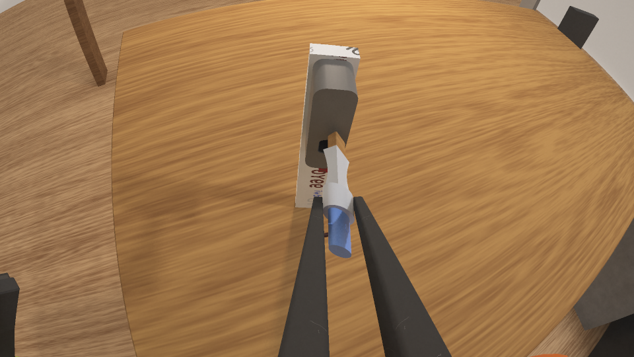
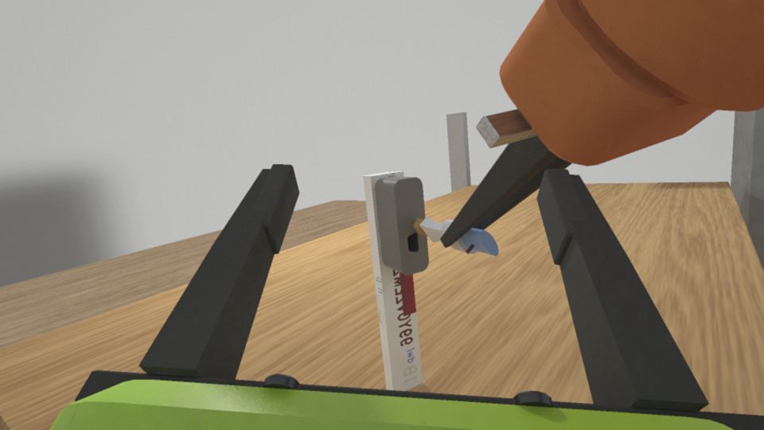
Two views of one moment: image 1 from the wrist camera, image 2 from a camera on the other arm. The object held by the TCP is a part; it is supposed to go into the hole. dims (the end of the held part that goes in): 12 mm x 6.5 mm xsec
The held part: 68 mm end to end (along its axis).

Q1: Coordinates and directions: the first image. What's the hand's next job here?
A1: Roll the part 34° clockwise, as seen from its tail end. Shift the part 6.2 mm left and 9.8 mm away from the camera. Then slide it straight in.
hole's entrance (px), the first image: (325, 146)
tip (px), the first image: (335, 138)
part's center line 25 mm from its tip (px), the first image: (337, 174)
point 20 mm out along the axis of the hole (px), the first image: (326, 174)
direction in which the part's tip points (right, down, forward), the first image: [0.00, -0.82, 0.57]
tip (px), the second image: (419, 227)
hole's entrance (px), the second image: (413, 243)
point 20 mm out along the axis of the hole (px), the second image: (430, 248)
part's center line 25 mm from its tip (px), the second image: (441, 232)
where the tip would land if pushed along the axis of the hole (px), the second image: (417, 226)
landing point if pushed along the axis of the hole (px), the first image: (335, 135)
